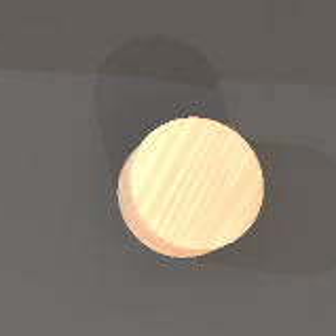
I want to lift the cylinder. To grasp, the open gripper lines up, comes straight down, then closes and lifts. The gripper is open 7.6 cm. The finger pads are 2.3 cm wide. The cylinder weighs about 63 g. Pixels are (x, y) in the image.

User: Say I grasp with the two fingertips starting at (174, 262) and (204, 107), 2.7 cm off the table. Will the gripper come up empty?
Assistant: No
